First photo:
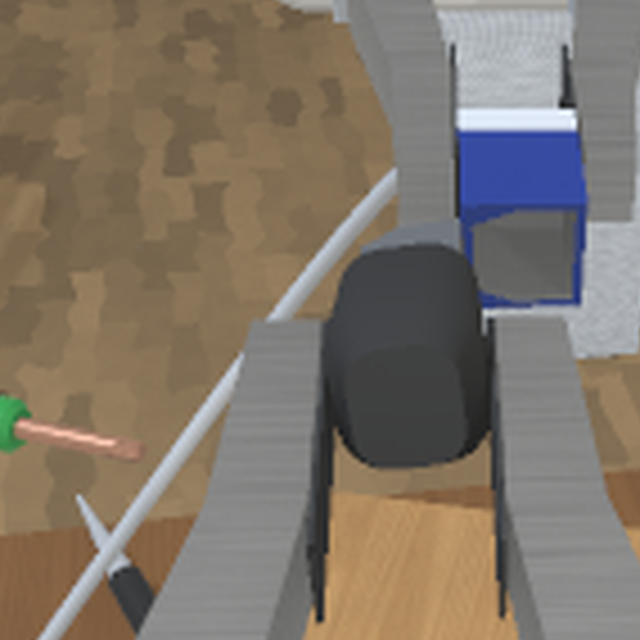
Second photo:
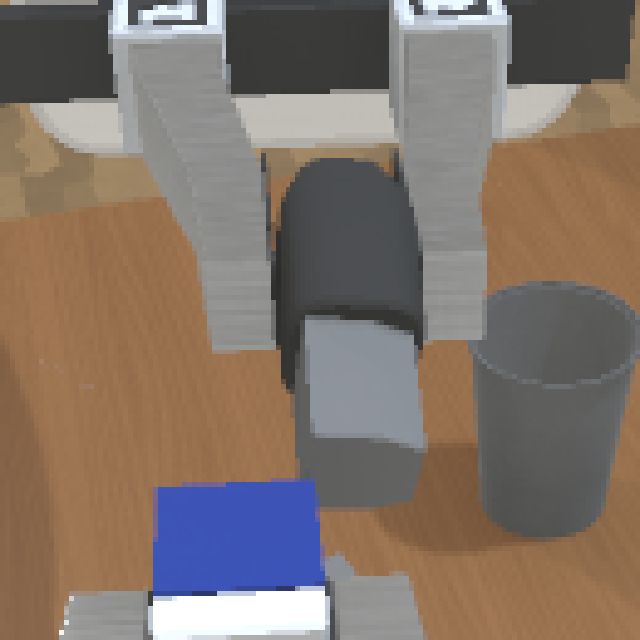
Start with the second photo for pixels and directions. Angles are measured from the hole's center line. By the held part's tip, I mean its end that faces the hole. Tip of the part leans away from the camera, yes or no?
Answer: Yes
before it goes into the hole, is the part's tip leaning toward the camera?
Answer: no
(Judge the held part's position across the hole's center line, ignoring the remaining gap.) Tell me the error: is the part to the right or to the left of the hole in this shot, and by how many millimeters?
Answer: To the right, 14.0 millimeters
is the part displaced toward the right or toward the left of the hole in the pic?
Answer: toward the right
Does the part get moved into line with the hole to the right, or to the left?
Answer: left
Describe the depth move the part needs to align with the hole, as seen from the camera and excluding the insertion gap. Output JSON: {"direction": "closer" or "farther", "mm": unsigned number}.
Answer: {"direction": "farther", "mm": 2.5}
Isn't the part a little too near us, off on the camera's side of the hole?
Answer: Yes
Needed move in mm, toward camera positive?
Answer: -2.5 mm
